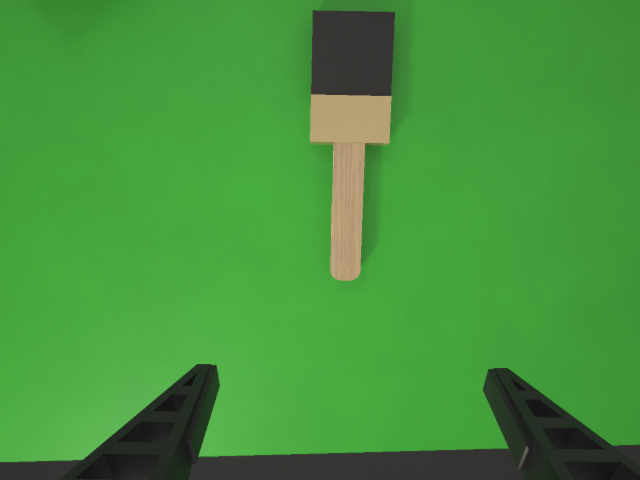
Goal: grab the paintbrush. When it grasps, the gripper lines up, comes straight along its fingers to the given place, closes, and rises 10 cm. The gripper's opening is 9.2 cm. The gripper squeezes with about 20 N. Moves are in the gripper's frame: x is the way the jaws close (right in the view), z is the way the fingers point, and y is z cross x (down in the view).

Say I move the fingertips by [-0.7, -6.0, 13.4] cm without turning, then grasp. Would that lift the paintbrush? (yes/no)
yes

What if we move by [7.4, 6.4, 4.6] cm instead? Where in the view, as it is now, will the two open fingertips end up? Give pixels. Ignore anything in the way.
[393, 396] and [569, 399]
